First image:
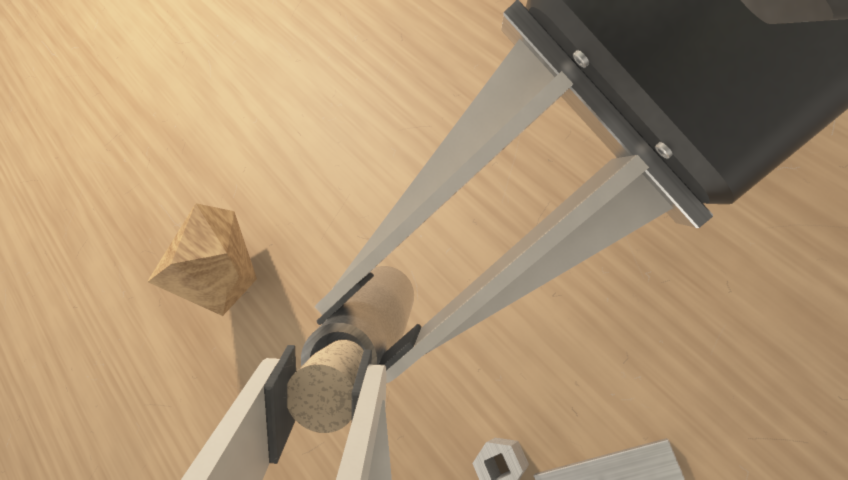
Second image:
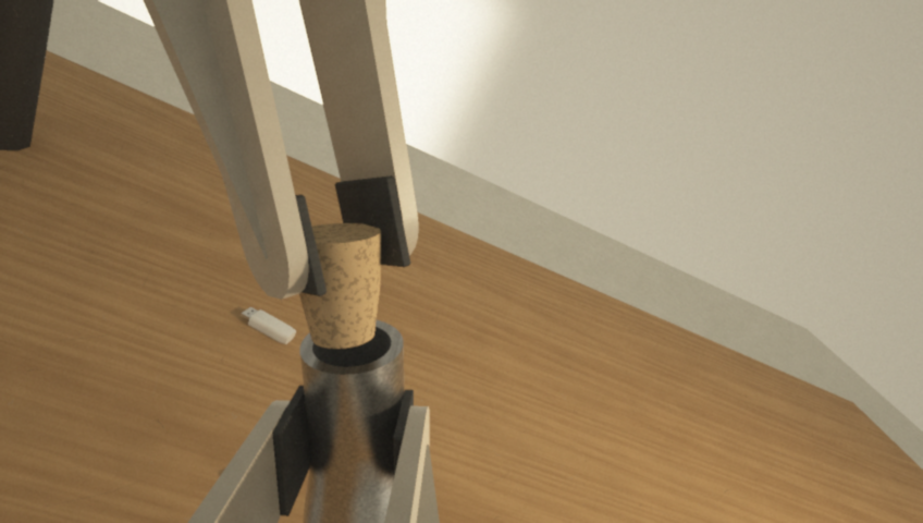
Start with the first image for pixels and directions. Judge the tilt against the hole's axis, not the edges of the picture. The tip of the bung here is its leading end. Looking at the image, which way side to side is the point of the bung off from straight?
Right

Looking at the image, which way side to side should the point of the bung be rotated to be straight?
Left

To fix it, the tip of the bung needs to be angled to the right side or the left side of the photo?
It needs to be angled to the left side.

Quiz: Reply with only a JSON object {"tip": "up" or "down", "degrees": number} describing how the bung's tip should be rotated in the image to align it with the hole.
{"tip": "down", "degrees": 7.0}

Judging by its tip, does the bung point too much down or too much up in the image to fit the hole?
up

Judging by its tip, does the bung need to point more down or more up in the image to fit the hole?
down

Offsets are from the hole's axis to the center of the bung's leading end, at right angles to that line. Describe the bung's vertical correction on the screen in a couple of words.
Move it down

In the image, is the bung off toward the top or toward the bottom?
Top

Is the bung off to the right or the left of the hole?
It's off to the right.

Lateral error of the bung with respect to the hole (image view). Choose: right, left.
Right

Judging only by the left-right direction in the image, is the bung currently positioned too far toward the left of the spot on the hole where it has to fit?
No
